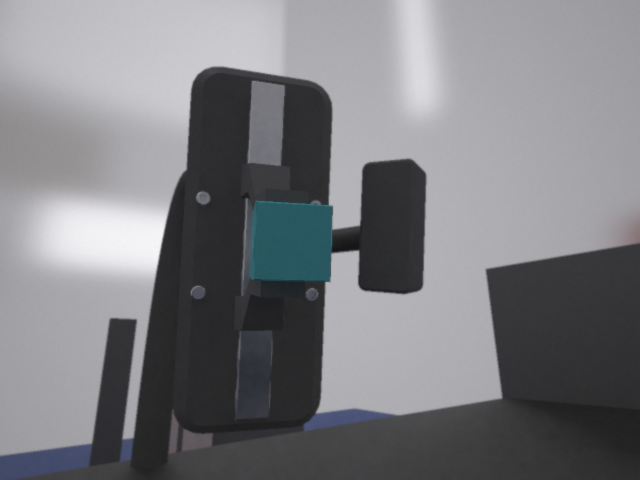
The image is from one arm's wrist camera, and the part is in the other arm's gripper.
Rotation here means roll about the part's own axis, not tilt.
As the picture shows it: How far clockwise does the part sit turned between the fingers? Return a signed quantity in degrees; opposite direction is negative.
0
